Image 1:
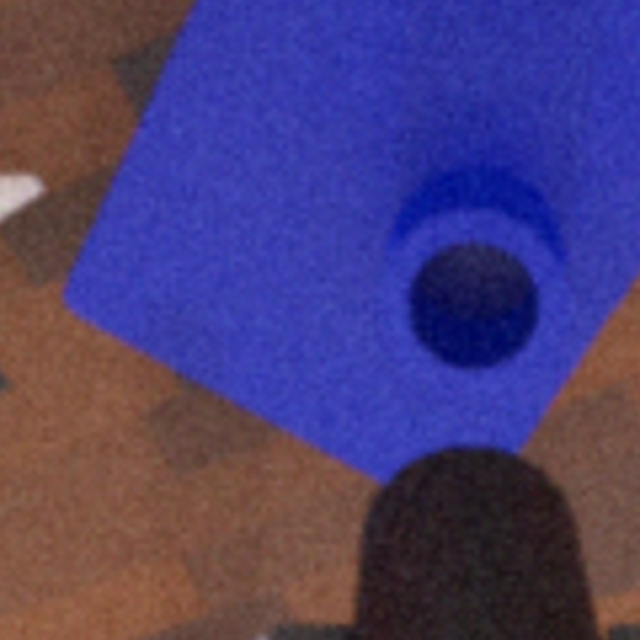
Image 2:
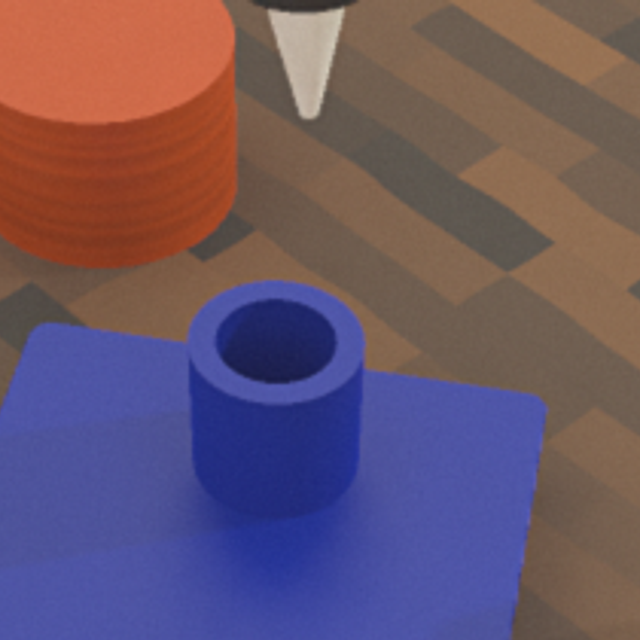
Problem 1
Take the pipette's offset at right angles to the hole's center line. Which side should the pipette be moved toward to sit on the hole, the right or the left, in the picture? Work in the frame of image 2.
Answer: left
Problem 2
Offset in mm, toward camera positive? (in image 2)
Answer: -1.3 mm
